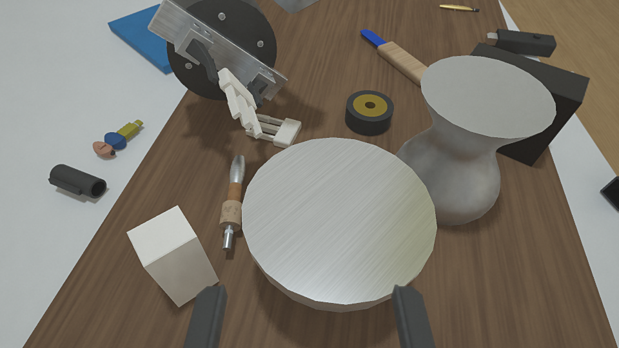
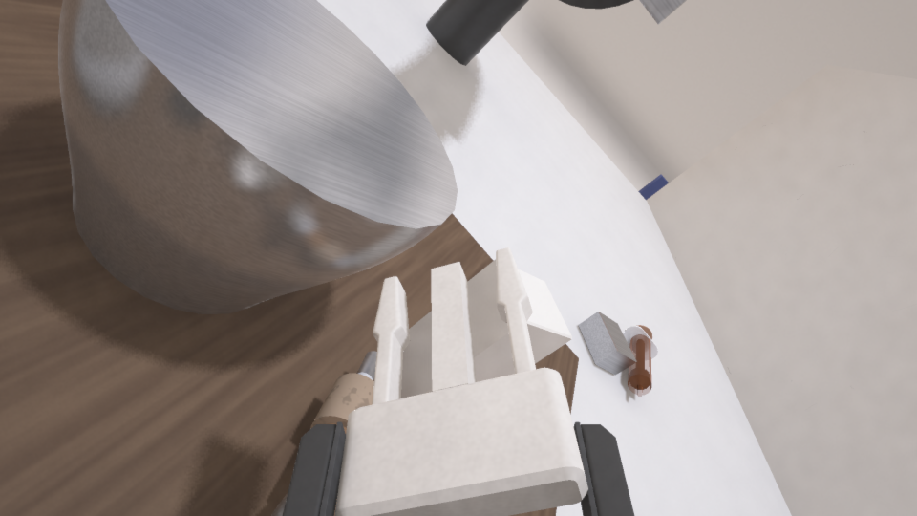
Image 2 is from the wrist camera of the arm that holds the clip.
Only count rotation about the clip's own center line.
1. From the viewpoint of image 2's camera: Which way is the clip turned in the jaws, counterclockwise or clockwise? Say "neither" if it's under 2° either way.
Counterclockwise
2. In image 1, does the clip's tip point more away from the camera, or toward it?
Toward
